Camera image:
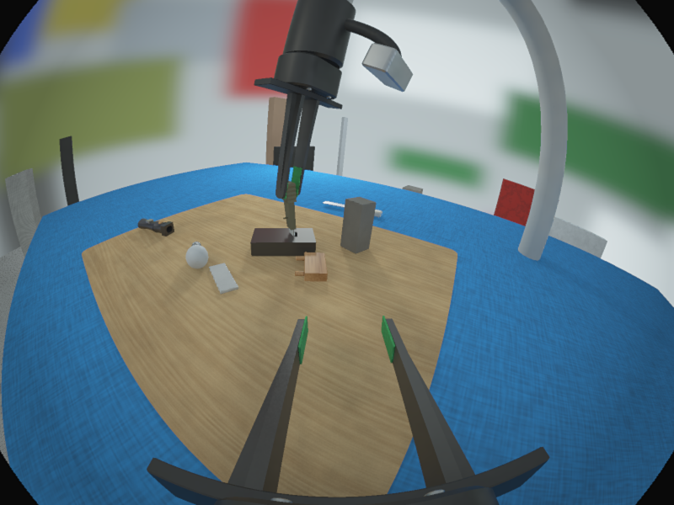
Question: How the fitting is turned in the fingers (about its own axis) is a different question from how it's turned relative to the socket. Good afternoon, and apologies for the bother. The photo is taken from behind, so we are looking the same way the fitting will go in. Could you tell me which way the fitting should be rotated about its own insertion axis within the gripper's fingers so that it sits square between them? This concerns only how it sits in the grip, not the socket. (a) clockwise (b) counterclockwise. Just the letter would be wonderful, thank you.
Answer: b
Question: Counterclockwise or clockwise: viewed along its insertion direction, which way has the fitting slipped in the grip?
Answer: It has slipped clockwise in the grip.
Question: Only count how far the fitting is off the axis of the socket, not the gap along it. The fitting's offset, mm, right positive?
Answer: -4.4 mm
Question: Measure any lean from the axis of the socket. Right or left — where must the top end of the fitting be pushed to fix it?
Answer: It must be pushed to the right.
